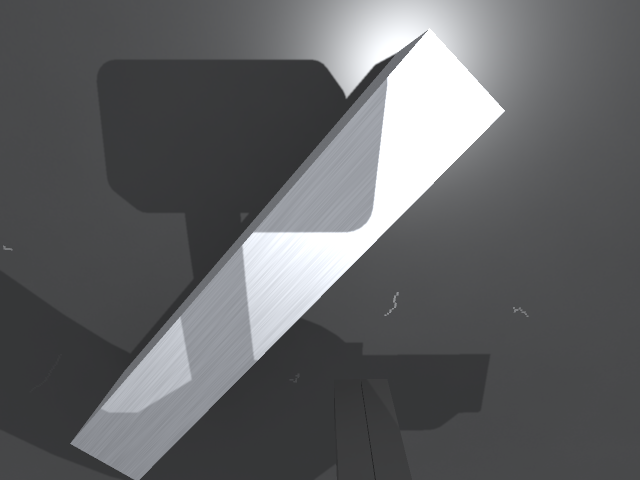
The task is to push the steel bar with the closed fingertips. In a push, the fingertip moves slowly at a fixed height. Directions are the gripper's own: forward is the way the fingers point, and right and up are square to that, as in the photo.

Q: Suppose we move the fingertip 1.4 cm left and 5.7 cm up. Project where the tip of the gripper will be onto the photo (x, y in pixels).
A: (305, 185)

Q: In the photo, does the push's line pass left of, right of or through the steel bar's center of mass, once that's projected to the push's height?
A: Right of it

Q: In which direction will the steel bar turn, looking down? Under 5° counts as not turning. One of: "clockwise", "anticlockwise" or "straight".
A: anticlockwise

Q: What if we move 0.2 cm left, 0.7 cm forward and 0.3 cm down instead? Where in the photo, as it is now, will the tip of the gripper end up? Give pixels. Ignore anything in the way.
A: (350, 383)
